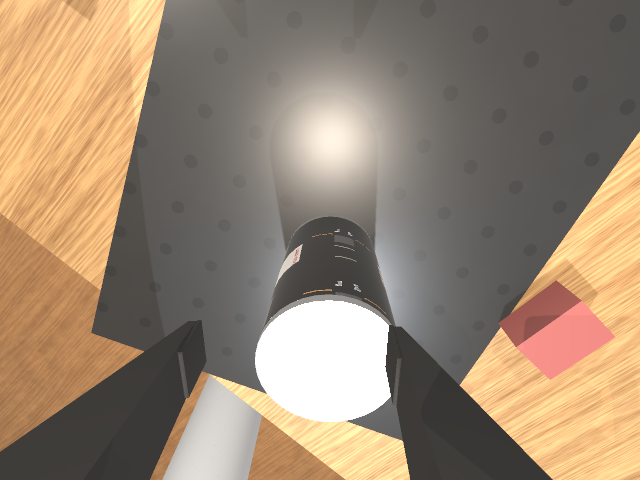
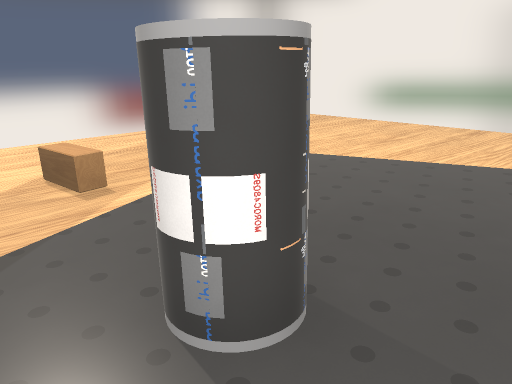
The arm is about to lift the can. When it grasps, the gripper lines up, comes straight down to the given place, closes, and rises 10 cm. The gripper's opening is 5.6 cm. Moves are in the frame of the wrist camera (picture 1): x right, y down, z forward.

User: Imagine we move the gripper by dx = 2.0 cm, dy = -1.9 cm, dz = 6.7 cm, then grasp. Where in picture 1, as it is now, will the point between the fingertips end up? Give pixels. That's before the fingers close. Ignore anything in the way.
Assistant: (345, 266)

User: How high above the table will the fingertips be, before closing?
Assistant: 9.2 cm

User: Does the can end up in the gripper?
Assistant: No

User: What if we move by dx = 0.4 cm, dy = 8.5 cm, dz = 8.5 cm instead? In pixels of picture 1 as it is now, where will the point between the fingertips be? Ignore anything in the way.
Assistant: (313, 456)

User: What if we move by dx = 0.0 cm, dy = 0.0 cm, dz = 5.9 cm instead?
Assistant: (303, 307)
